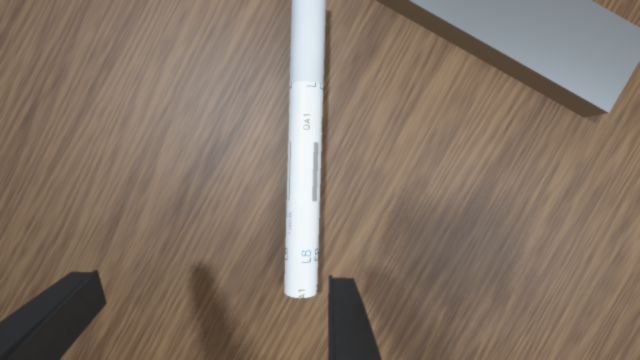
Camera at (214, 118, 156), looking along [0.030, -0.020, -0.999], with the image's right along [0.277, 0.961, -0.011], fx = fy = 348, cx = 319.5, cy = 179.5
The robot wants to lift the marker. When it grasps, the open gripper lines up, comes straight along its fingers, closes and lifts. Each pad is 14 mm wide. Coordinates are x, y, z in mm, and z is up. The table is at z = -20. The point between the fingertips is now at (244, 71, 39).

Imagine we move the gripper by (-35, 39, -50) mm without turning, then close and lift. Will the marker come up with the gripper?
Yes.
